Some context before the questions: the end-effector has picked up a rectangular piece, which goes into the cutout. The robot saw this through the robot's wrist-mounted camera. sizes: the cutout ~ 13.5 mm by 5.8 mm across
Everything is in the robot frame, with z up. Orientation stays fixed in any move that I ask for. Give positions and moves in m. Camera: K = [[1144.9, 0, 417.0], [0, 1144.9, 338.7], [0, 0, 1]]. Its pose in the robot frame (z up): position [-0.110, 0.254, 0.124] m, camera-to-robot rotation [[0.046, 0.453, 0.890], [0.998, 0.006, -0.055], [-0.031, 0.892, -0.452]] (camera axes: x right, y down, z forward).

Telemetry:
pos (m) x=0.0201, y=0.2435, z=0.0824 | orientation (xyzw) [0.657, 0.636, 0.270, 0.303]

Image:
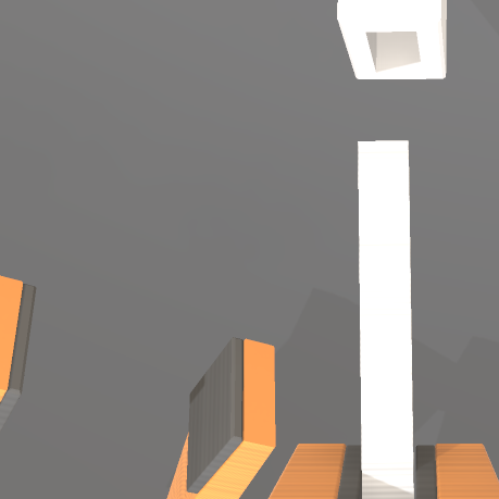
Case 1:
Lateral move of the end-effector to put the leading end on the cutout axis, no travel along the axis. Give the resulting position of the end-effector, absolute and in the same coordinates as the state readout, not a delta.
x=0.0218, y=0.2444, z=0.0818
